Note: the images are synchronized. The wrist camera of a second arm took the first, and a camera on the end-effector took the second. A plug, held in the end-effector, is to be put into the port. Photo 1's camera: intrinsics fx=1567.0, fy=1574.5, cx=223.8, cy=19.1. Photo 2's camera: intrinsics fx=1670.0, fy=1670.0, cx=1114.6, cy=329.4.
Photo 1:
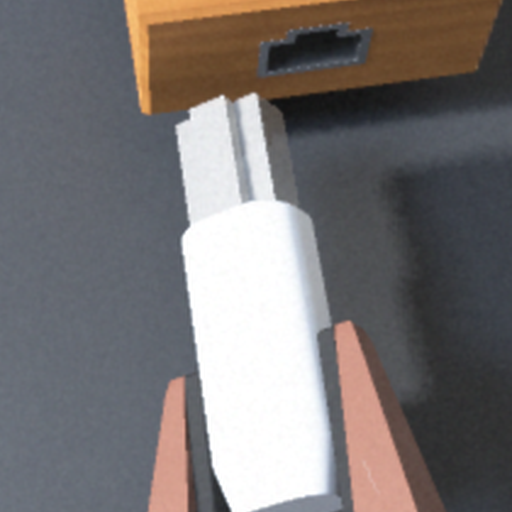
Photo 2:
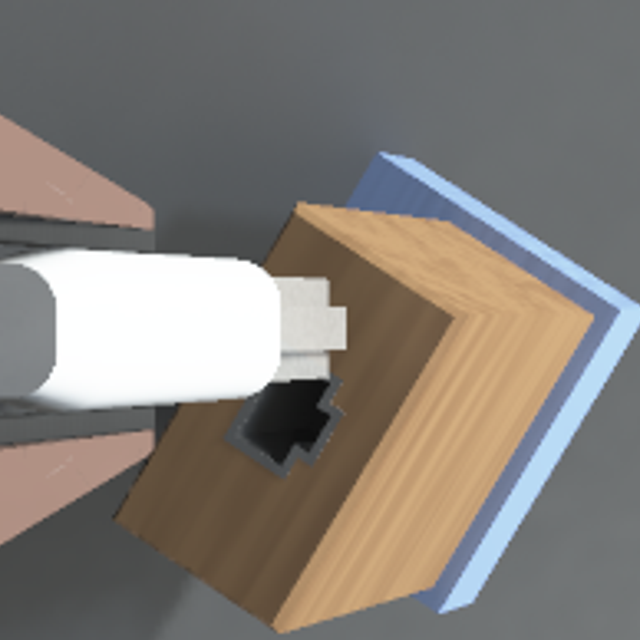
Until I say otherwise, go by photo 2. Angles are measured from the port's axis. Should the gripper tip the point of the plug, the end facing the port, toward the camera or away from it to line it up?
Toward the camera
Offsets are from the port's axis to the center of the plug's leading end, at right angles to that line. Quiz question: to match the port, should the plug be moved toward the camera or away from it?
Away from it
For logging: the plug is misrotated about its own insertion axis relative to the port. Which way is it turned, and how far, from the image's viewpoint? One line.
counterclockwise 32.0 degrees
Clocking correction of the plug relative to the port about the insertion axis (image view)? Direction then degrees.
CW 32.0 deg
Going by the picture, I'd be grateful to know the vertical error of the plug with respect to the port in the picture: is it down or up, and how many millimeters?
Up, 9.7 mm
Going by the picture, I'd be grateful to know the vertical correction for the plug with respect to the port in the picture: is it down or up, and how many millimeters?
Down, 9.7 mm
